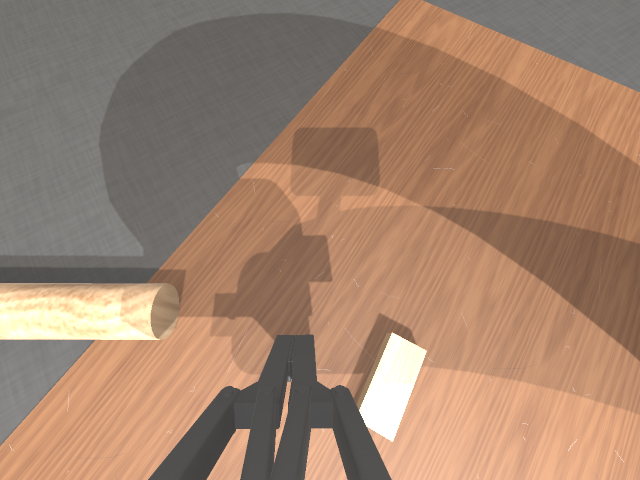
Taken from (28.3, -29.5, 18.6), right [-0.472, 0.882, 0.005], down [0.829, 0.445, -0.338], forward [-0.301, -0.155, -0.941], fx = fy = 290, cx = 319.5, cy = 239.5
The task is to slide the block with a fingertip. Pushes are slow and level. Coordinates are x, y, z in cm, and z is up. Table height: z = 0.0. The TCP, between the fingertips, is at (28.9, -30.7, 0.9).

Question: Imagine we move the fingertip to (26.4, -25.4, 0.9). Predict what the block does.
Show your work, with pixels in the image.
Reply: The push goes from (295, 343) to (396, 348).
In the image, it goes mostly right.
The center of mass is at (389, 382).
The push's line passes above the center of mass.
Pushing right, above the center of mass, turns it clockwise.
Answer: It slides, and turns clockwise by about 40° (seen from above).
